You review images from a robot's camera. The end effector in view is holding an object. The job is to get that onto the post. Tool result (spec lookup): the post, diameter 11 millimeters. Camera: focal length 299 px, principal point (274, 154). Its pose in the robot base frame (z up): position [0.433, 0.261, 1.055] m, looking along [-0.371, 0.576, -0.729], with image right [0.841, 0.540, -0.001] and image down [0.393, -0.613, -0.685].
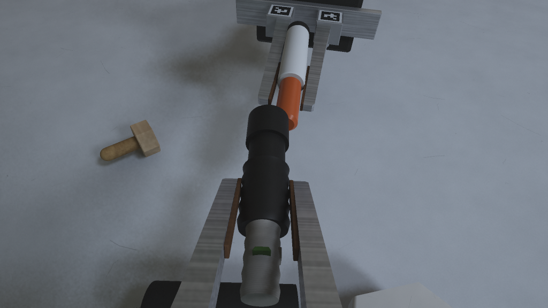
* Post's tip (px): (285, 124)
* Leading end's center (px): (268, 119)
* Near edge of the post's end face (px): (286, 117)
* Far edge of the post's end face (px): (284, 130)
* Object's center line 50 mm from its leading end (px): (263, 224)
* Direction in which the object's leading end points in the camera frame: [0.02, -0.76, 0.64]
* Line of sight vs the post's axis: 43°
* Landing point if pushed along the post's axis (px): (269, 116)
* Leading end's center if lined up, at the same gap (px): (284, 127)
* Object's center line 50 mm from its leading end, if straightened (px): (248, 222)
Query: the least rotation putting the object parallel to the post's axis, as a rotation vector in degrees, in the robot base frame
[-1, 0, -6]
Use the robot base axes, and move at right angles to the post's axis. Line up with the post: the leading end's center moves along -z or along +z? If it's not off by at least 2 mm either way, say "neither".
-z
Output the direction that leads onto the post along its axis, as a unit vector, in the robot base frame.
[-0.44, 0.90, 0.03]
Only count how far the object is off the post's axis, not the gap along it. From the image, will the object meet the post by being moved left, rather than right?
No
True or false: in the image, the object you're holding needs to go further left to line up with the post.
False
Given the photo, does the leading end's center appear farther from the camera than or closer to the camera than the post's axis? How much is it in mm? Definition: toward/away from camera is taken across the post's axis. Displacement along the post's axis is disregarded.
Closer, 2.9 mm
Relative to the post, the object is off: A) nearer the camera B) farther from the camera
A
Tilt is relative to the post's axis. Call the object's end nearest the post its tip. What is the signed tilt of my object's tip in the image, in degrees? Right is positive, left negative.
-6°
